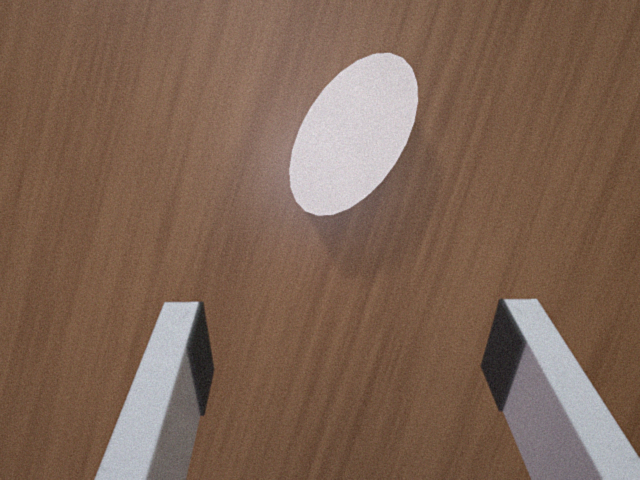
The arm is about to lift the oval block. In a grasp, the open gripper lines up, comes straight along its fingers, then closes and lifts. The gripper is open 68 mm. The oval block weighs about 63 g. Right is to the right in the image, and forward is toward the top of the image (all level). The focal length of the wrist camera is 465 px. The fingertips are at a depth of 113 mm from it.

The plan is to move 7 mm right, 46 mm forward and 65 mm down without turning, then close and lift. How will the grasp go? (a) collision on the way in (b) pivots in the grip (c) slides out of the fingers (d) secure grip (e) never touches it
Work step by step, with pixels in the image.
Open fingertips: (261, 156) and (446, 156)
Their height above the table: 44 mm
Way in: clear.
Between the pads: nothing. They close 7 mm short of it.
Answer: e

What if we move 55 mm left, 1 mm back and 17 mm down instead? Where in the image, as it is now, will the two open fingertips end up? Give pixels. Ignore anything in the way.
(22, 321) and (270, 318)

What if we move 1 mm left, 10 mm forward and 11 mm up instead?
(191, 309) and (504, 307)

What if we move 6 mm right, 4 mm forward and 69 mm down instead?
(263, 267) and (437, 266)

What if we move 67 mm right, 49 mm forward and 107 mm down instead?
(403, 154) and (549, 154)

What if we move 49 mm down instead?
(239, 288) and (434, 287)

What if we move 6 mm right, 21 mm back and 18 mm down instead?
(246, 385) and (482, 382)

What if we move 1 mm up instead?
(208, 337) and (490, 334)

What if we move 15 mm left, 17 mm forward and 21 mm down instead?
(168, 252) and (409, 251)
